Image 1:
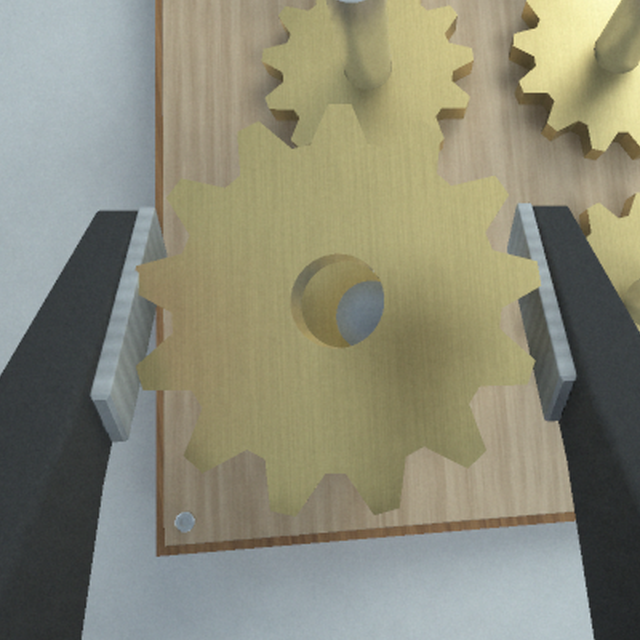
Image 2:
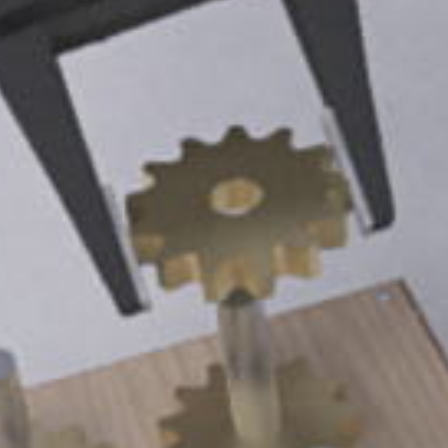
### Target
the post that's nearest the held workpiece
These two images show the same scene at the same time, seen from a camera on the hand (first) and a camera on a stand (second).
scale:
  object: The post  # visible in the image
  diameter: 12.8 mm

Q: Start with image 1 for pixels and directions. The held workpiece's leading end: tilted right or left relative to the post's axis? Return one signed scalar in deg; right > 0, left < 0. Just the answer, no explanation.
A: 0
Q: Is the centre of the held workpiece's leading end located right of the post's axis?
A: No
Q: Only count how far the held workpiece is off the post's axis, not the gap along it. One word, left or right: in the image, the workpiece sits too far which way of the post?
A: left
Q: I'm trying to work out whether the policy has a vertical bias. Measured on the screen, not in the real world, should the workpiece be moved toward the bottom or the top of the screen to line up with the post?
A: Bottom
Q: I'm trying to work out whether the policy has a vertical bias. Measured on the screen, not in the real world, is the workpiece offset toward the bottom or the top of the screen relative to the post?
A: Top
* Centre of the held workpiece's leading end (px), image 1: x=344, y=304
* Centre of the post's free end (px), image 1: x=371, y=315
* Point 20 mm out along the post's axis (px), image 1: x=363, y=311
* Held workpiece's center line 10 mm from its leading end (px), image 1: x=337, y=300
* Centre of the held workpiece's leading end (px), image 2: x=239, y=226
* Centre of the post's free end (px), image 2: x=237, y=291
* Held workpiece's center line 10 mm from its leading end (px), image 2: x=235, y=197
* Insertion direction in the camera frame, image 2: [0.23, 0.68, 0.70]
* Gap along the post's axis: 22.9 mm
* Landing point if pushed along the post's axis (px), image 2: x=248, y=291
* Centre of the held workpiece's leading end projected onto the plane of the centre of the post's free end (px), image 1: x=356, y=310
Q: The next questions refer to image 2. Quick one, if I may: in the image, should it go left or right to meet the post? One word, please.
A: left
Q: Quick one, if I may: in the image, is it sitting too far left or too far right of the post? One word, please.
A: right
